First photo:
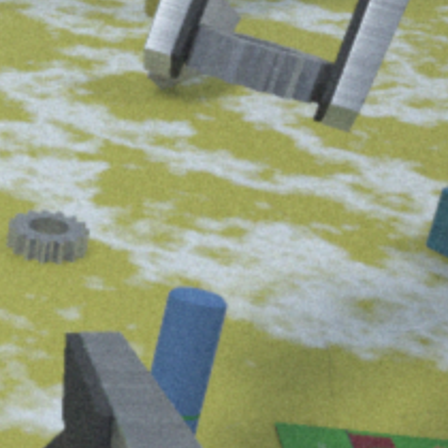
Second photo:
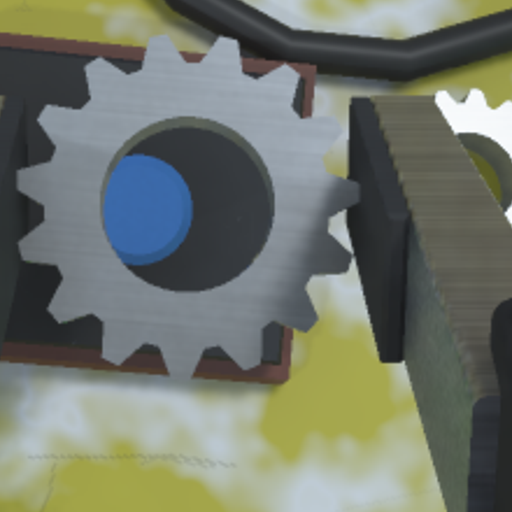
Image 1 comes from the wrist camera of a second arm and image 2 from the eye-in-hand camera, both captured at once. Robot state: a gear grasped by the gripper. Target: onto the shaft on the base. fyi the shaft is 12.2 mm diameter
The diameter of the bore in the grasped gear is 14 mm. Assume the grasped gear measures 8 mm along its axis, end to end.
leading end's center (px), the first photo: [250, 82]
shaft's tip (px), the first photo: [199, 293]
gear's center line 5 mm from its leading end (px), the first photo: [259, 57]
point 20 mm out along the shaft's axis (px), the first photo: [222, 199]
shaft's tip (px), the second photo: [139, 210]
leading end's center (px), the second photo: [186, 209]
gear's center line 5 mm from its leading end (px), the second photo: [187, 205]
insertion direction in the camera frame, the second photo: [-0.12, 0.08, 0.99]
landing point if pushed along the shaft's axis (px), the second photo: [139, 203]
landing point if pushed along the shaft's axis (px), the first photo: [199, 294]
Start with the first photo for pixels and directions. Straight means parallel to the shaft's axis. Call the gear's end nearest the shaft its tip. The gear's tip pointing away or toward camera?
away
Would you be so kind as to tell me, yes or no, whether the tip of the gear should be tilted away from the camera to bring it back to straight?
No
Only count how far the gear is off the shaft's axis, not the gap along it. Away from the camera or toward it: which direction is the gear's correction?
Away from the camera.
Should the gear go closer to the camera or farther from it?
Farther
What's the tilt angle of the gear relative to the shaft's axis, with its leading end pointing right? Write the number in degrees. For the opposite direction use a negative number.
-6
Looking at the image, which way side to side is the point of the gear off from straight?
Left
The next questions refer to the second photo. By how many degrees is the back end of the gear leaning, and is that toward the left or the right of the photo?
7°, toward the left.
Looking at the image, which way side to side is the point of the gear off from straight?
Right
